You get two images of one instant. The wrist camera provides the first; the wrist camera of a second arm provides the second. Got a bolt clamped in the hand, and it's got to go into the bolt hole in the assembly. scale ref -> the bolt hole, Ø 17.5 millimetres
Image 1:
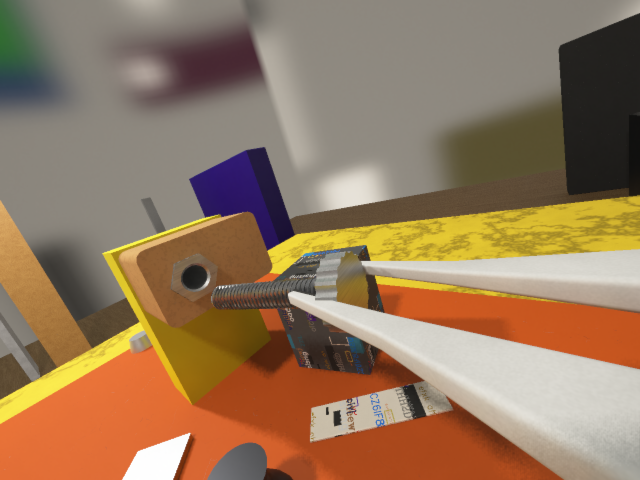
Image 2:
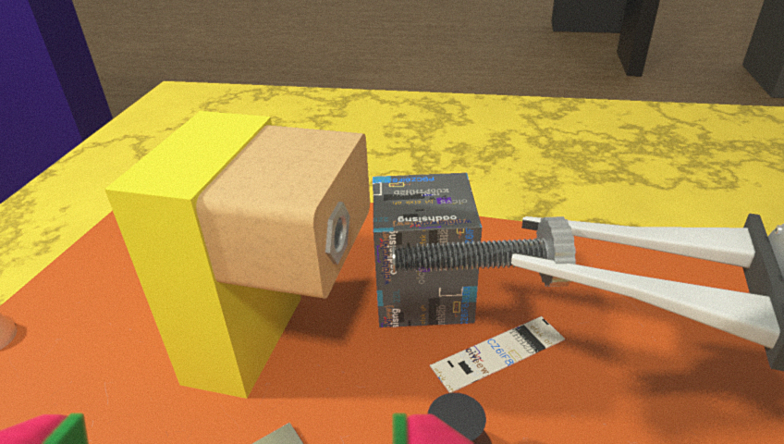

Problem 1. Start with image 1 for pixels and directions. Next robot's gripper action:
Tilt the bolt's rear end 10° toward the bottom of the picture and 12° to the near side, pivoting on its tip. Shift the bolt 9.8 mm toward the top of the picture and 8.0 mm to the near side. Then slide it straight in.
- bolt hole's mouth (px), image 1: (196, 277)
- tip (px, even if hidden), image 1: (220, 297)
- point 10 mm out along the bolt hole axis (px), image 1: (201, 278)
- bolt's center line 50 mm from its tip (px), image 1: (280, 294)
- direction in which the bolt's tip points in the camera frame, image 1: [-0.86, 0.14, 0.49]
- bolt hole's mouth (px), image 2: (340, 233)
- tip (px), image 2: (392, 258)
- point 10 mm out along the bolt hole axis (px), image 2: (357, 235)
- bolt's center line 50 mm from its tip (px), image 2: (483, 254)
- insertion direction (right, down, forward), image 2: [-0.97, -0.12, 0.21]
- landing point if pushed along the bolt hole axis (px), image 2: (342, 252)
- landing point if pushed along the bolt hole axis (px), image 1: (202, 292)
